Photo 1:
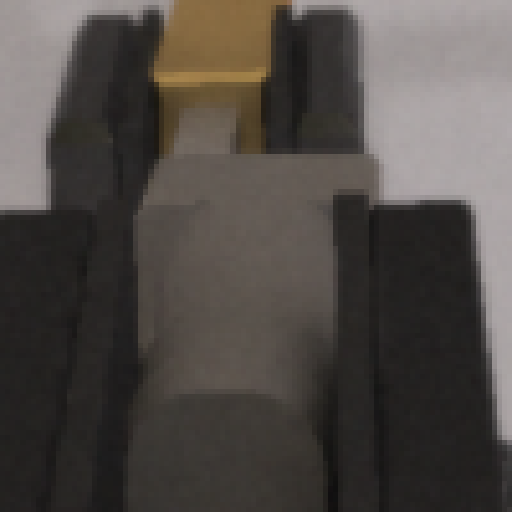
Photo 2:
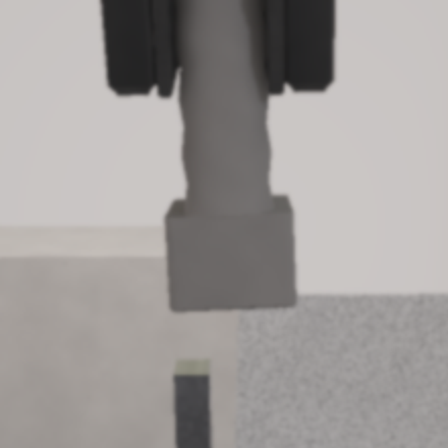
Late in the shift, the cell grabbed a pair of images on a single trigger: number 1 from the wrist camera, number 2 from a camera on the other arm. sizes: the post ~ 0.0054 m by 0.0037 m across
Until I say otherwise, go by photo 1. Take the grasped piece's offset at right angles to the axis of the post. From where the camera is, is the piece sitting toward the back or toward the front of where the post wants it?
front
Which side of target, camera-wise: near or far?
Near.
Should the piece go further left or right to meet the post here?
left
